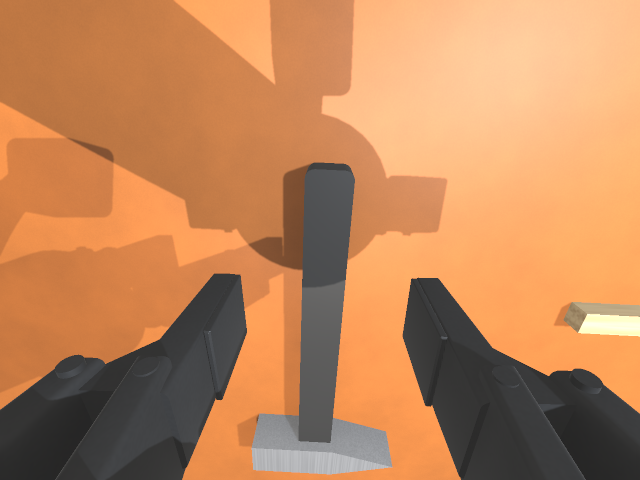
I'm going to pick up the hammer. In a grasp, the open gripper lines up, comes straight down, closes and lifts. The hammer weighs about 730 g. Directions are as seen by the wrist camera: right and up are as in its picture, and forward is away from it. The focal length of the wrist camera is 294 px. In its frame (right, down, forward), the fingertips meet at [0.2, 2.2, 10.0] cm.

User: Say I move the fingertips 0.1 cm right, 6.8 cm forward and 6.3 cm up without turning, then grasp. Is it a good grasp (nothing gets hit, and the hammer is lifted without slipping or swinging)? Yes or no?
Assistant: No

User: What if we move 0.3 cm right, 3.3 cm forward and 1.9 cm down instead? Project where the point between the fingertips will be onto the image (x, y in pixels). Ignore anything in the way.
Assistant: [330, 331]

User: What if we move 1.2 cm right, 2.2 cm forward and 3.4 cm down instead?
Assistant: [352, 376]

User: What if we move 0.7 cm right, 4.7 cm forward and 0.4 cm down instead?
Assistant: [337, 292]

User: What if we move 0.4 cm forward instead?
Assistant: [324, 303]

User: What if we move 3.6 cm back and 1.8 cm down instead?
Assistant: [327, 428]

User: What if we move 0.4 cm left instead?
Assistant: [312, 306]

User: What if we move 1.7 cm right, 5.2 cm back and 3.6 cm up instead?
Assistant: [436, 157]

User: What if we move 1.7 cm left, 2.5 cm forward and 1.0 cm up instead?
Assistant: [284, 269]
